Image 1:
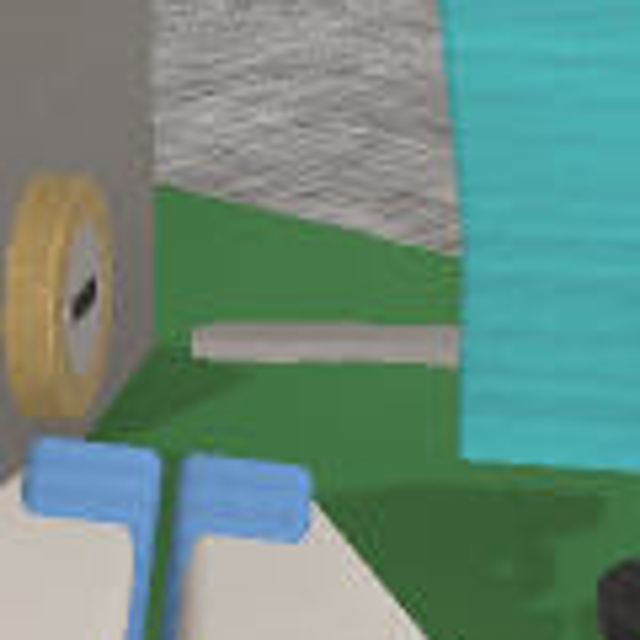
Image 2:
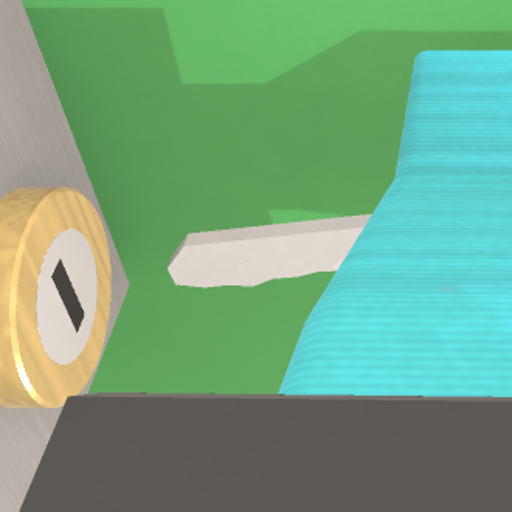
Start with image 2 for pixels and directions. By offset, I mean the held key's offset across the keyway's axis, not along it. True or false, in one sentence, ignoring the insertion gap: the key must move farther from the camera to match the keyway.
False, it must not move farther from the camera.
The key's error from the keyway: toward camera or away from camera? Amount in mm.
Away from camera, 2.3 mm.
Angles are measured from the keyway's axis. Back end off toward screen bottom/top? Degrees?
Toward screen top, 6°
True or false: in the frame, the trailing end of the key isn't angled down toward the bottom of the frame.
True
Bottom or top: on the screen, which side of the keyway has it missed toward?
top
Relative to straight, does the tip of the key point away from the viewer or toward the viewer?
away
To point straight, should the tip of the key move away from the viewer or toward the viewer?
toward
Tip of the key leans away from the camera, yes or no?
Yes
